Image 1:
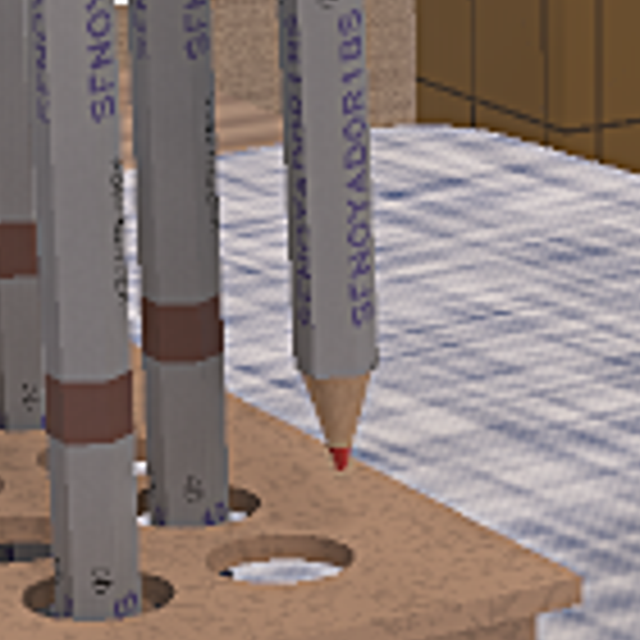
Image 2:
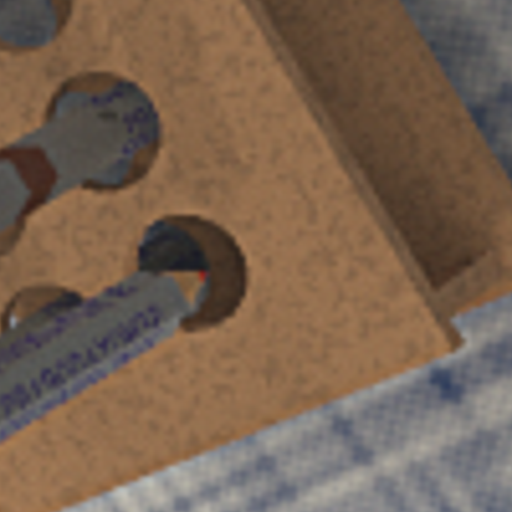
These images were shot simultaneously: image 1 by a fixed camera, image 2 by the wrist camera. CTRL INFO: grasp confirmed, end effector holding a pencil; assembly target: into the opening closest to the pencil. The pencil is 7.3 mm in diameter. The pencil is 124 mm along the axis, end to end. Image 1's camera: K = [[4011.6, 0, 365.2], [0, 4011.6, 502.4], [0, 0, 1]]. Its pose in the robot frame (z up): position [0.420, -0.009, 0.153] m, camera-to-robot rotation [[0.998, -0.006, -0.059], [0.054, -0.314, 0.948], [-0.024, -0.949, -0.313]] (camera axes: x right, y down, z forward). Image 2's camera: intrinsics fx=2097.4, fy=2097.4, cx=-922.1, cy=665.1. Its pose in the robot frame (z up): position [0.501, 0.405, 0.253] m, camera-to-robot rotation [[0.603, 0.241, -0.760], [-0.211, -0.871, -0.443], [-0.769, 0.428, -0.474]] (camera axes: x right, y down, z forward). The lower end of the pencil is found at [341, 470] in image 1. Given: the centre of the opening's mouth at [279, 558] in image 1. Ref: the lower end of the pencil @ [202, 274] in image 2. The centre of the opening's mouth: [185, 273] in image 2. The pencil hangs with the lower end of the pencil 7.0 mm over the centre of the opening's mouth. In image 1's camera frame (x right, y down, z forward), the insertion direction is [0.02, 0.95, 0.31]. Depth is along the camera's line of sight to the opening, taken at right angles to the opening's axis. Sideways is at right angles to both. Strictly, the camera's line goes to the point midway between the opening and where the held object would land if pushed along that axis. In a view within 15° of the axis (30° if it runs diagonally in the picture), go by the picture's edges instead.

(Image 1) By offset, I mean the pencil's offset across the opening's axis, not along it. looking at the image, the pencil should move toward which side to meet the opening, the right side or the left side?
the left side
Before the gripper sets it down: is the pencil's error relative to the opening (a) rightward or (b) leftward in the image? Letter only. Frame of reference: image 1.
a
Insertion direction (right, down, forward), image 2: [0.77, -0.43, 0.47]
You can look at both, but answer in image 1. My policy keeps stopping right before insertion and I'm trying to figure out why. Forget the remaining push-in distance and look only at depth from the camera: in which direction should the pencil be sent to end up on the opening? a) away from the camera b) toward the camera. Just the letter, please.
b
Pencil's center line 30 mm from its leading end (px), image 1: [326, 130]
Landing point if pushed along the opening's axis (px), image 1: [343, 546]
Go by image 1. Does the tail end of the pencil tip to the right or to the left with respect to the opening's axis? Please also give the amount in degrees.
Left, 1°
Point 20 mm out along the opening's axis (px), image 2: [82, 340]
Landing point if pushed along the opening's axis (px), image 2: [237, 251]
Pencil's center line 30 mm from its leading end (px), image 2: [34, 375]
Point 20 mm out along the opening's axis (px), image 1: [272, 335]
